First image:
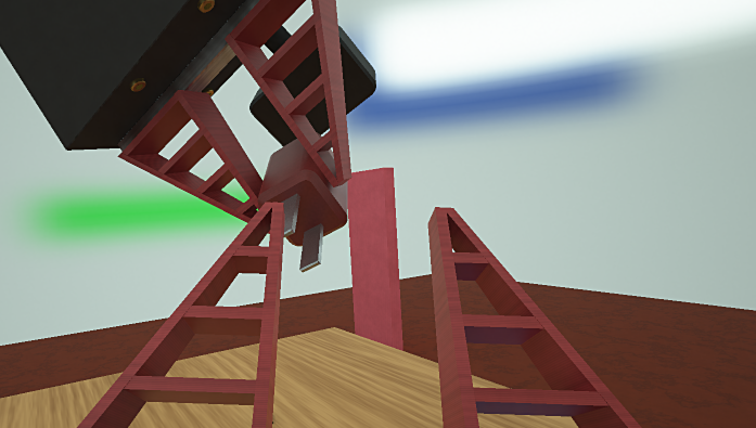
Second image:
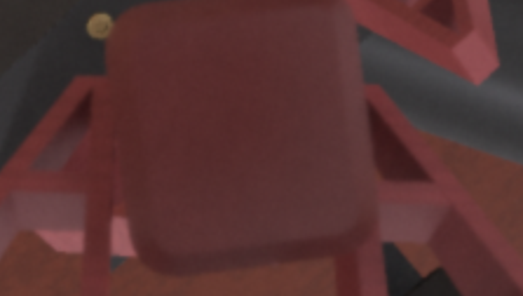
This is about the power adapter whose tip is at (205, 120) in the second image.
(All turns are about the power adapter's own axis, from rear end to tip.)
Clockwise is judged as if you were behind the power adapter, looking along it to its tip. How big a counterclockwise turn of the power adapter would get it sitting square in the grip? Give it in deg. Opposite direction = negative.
-9
